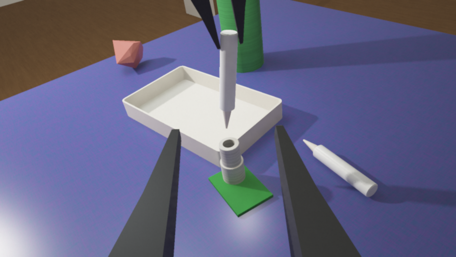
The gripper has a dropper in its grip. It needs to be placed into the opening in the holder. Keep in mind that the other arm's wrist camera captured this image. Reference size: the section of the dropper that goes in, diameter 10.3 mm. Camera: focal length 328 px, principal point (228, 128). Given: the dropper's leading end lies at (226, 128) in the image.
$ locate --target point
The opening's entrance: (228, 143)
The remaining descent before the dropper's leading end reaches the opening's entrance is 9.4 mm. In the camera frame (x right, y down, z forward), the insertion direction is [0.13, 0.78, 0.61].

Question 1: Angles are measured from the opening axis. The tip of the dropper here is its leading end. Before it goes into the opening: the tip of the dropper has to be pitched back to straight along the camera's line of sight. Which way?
Away from the lens
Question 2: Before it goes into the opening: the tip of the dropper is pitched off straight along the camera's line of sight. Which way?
Toward the lens
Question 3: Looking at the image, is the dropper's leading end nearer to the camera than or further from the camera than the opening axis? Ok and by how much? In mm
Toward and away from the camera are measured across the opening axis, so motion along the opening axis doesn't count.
14.1 mm further
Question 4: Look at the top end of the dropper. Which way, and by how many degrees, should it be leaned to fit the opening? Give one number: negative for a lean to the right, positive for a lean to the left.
+9.5°
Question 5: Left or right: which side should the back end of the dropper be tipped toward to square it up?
Left
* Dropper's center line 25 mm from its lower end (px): (227, 107)
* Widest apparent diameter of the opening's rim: 12 px
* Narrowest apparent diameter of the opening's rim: 8 px
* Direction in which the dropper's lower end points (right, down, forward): [-0.03, 0.85, 0.53]
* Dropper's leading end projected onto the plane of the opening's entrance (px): (227, 135)
